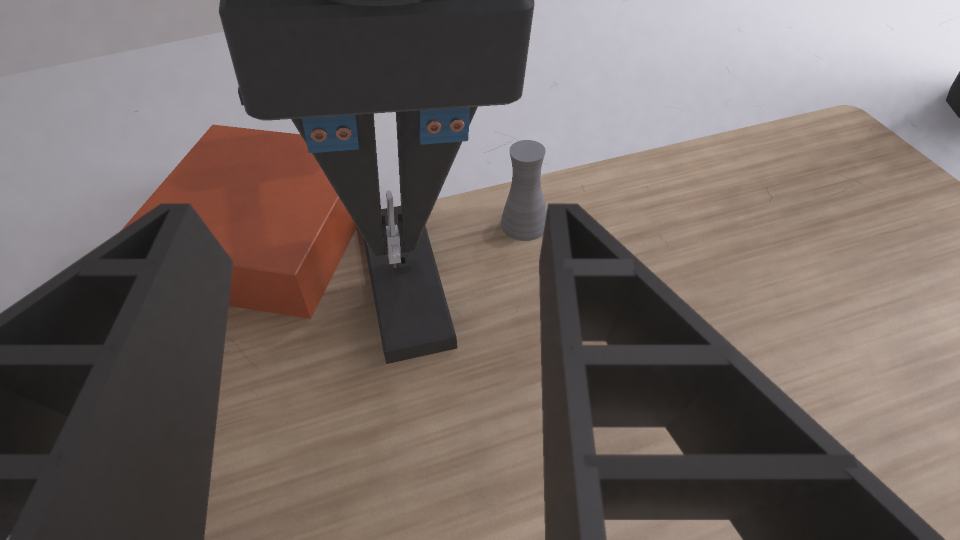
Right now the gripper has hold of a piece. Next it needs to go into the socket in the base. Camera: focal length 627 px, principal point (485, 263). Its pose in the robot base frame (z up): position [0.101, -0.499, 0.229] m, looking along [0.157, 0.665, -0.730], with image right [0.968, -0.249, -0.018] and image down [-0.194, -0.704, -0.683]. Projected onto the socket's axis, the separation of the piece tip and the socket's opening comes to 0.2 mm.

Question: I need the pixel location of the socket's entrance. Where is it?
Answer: (403, 260)
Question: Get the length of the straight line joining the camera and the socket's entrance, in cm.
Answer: 29.9 cm
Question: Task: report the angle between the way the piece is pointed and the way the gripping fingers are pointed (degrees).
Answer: 5°
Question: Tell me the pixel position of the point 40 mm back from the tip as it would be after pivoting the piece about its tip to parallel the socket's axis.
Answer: (382, 201)
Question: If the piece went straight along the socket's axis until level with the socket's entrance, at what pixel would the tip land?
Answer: (394, 265)
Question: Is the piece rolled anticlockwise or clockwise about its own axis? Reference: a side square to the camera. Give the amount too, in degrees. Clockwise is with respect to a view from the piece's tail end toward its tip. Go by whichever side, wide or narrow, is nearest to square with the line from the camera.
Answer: Hard to tell from this view: somewhere between 1° clockwise and 43° anticlockwise. I'd look again from closer, or from another side.
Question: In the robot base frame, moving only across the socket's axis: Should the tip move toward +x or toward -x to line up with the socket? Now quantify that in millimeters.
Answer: +x, 4 mm
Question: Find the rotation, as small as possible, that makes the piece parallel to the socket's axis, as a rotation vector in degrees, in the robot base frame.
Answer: [1, -4, 0]
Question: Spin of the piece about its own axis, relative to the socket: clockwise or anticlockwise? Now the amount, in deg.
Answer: Can't tell exactly from this view: probably between 31° clockwise and 13° anticlockwise. A closer look or another angle would help.
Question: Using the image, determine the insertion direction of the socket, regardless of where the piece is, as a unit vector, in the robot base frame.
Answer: [0.00, 0.00, -1.00]
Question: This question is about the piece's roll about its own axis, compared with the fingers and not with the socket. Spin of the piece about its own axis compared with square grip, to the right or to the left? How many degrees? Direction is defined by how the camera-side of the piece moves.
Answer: Unclear from this view: probably between 18° left and 26° right. I'd look again from closer, or from another side.
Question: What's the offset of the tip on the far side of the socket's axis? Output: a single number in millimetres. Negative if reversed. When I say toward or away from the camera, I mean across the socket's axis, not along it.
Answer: -2
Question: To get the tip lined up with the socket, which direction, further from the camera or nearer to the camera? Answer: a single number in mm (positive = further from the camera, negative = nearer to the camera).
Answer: 2
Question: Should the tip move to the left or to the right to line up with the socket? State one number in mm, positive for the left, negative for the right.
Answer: -4
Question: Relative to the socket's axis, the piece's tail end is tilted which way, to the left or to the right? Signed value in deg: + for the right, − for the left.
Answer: 4
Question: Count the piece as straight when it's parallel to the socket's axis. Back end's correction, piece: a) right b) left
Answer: b
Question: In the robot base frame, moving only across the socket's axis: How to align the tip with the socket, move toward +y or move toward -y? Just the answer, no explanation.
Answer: +y
